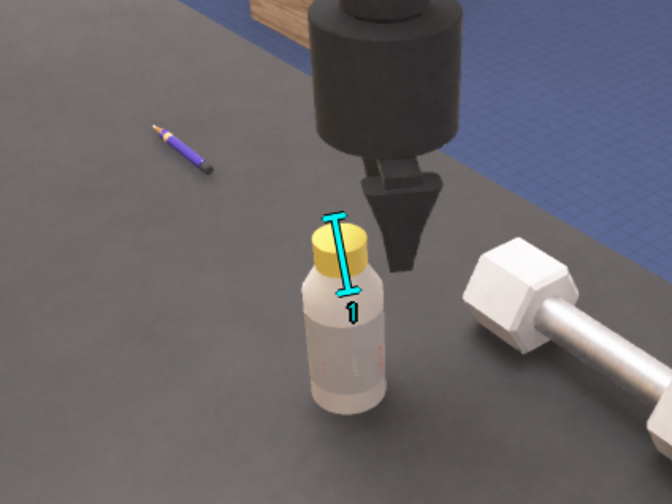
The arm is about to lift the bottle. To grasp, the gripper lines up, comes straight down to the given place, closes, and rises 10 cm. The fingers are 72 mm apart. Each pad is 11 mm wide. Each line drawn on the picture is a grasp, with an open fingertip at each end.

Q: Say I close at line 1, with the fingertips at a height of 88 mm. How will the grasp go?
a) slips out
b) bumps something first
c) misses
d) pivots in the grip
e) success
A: e
